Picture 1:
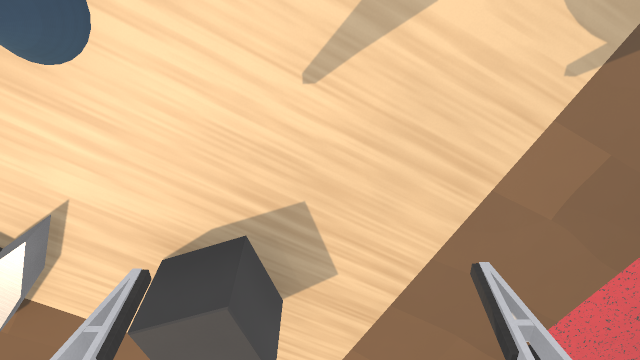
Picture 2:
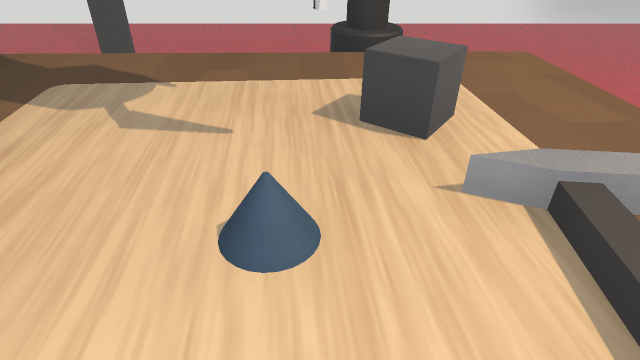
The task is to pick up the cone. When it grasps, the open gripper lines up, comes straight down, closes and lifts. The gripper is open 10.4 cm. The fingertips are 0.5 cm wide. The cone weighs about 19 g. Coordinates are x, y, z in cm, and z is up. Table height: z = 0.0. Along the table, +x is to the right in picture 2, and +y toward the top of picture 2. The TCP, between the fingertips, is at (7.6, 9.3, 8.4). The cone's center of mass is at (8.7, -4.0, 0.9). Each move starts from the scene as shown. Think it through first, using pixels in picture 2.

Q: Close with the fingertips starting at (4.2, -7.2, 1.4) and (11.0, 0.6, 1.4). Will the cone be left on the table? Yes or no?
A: Open fingertips: (138, 261) and (321, 160)
Their height above the table: 1.4 cm
Way in: clear.
The fingers overlap it by 0.6 cm from their tips.
They meet a corner or a slope.
That's too steep for friction to hold.
Answer: Yes

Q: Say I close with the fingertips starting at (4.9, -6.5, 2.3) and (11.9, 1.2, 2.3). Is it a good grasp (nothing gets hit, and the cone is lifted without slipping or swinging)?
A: Open fingertips: (160, 229) and (337, 139)
Their height above the table: 2.3 cm
Way in: clear.
Between the pads: nothing. They close 0.1 cm to the side of it.
Answer: No
